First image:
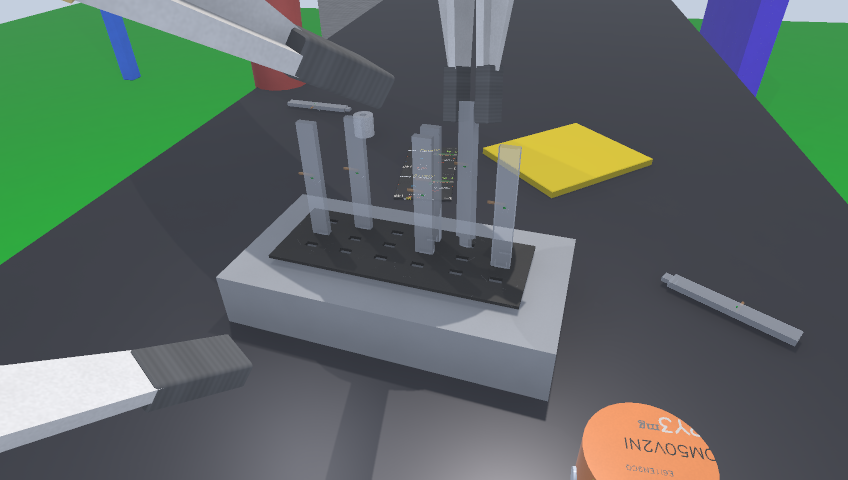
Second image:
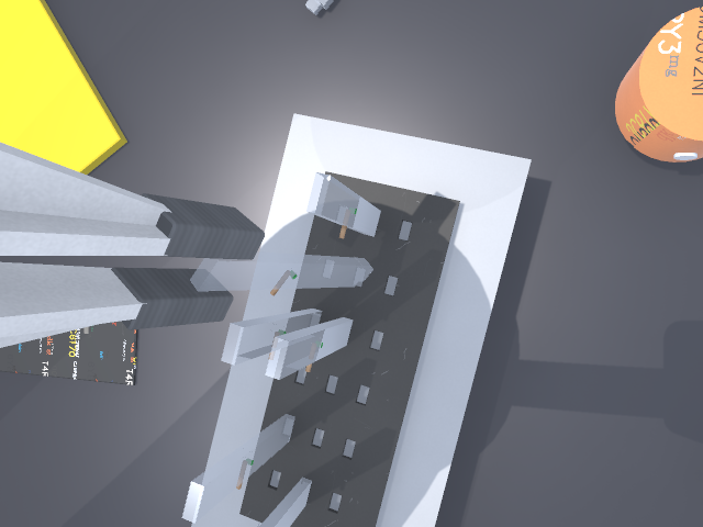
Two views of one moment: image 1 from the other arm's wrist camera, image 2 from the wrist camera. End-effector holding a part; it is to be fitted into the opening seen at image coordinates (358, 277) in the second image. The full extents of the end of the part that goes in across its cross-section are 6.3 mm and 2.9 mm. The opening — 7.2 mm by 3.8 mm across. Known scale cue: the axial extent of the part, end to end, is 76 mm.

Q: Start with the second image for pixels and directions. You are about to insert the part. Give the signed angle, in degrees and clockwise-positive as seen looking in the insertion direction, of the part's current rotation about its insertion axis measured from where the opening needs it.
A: +30°
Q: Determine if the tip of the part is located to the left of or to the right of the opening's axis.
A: right
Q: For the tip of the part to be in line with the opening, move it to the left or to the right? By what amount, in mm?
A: 6 mm left
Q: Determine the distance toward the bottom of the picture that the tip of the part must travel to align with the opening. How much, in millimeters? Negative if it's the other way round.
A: 2
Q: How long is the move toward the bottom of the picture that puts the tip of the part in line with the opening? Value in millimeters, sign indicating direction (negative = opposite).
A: 2
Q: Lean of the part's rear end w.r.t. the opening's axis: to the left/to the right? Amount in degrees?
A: 19° left
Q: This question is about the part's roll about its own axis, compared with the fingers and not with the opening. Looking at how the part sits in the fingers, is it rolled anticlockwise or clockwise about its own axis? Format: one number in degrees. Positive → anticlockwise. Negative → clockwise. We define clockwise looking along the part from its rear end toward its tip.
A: -10
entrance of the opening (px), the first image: (461, 258)
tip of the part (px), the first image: (465, 246)
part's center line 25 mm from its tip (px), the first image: (466, 200)
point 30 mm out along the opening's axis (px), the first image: (463, 212)
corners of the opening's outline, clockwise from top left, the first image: (456, 255), (469, 257), (467, 261), (454, 258)
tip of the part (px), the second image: (366, 272)
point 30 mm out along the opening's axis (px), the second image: (338, 276)
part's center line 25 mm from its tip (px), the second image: (326, 272)
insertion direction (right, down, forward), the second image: [0.24, 0.03, 0.97]
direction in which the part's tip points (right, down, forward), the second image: [0.54, 0.02, 0.84]
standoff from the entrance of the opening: 12 mm
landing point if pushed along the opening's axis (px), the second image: (373, 273)
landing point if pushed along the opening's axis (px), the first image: (464, 264)
